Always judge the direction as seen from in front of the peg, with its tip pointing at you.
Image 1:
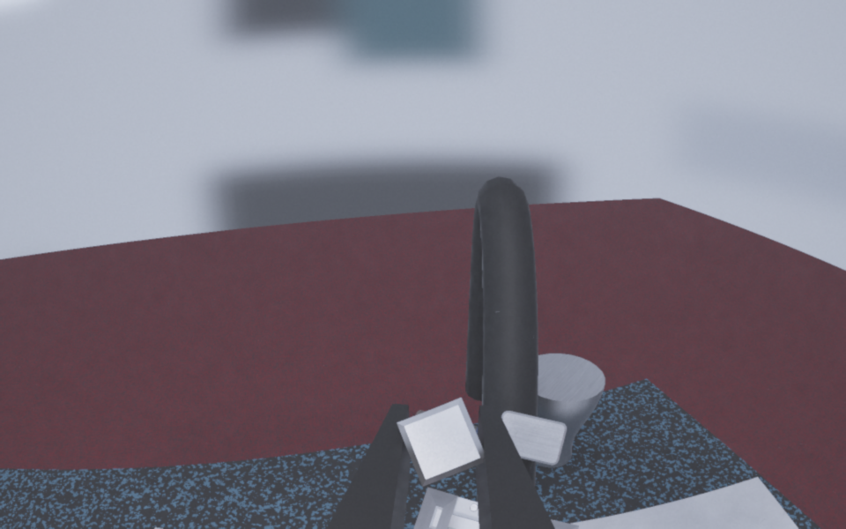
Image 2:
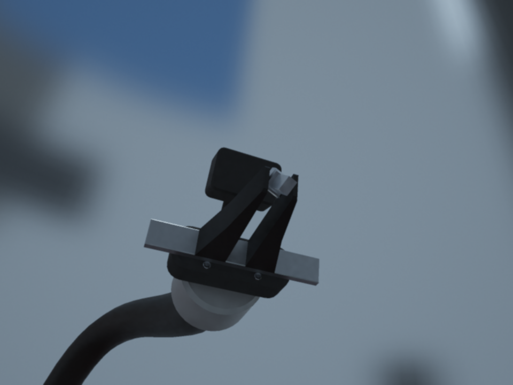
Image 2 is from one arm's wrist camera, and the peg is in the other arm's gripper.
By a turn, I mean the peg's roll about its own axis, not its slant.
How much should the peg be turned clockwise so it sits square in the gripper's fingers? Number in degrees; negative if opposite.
-23
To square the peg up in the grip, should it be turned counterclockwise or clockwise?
Counterclockwise
